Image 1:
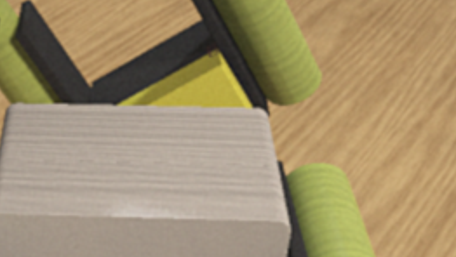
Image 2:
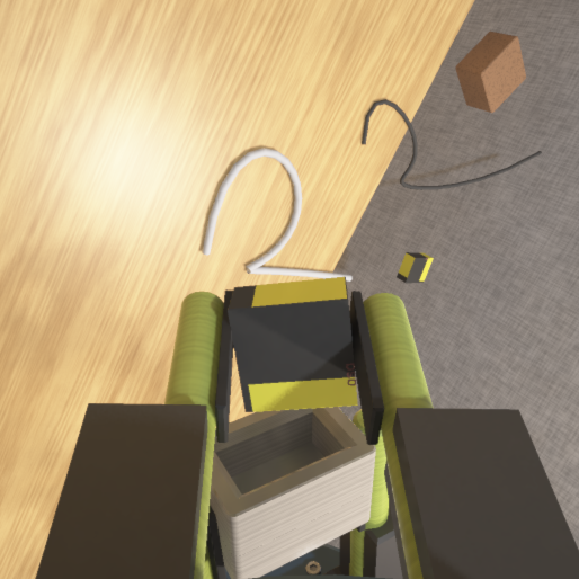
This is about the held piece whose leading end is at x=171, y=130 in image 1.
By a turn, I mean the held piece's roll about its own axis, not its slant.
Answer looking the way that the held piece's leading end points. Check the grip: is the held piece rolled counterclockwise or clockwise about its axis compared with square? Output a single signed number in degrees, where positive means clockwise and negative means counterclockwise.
4

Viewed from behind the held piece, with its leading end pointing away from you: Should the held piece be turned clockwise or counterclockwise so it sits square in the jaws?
counterclockwise

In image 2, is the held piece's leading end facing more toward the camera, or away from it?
away

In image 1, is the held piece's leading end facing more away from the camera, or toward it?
toward

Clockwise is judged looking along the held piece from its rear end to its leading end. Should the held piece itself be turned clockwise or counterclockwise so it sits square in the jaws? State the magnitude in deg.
counterclockwise, 4°
